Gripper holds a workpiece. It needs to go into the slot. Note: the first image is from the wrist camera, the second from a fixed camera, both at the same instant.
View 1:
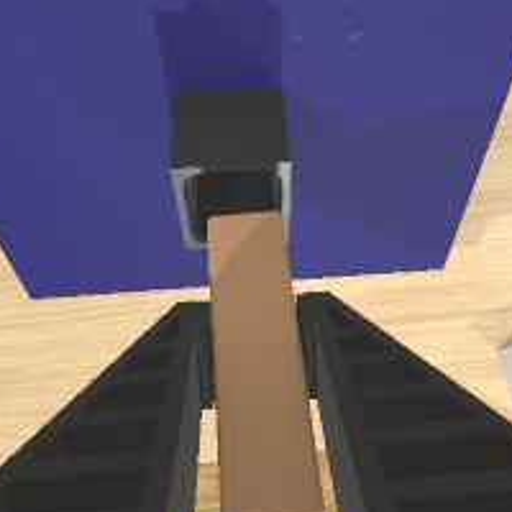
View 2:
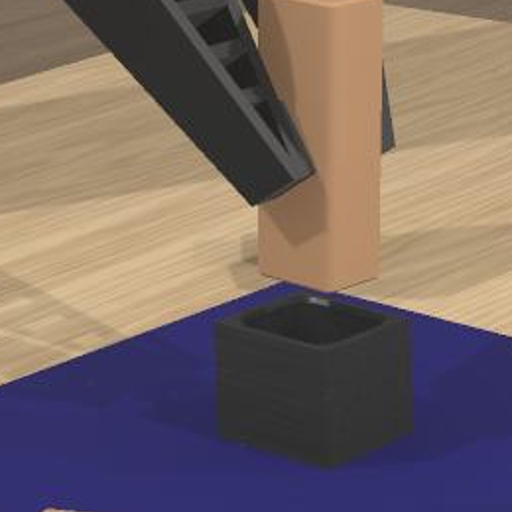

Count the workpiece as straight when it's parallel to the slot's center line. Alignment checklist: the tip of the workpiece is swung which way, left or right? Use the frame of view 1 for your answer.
left
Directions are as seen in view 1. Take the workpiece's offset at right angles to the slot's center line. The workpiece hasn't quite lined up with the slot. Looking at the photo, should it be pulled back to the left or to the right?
It should be pulled back to the left.
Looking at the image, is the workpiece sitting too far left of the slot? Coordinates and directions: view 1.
No
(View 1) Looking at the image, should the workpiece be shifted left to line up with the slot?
Yes
